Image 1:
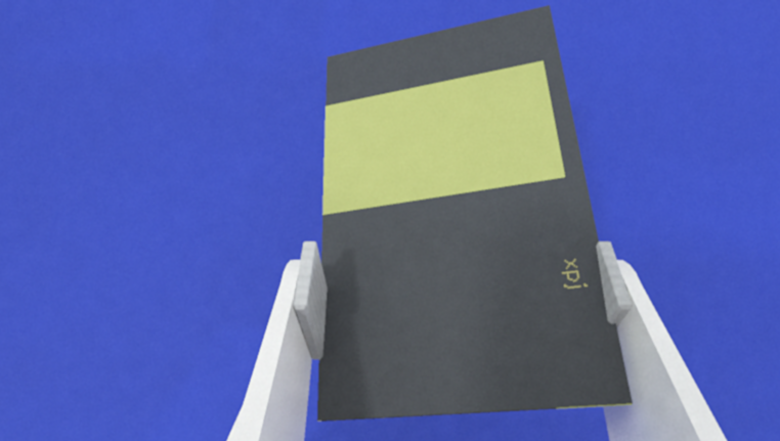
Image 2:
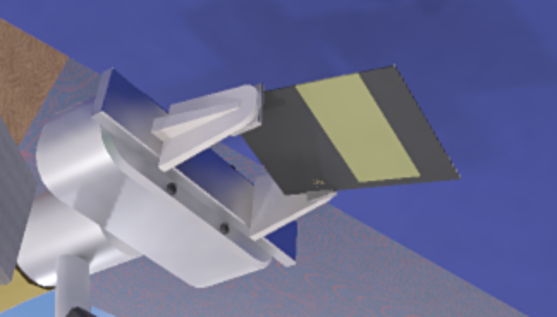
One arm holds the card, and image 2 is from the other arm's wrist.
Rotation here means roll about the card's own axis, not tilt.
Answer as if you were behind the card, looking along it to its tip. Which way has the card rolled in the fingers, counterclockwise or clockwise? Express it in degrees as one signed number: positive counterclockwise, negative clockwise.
15
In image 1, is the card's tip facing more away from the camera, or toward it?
Away
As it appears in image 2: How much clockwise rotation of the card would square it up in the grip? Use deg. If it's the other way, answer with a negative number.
-15
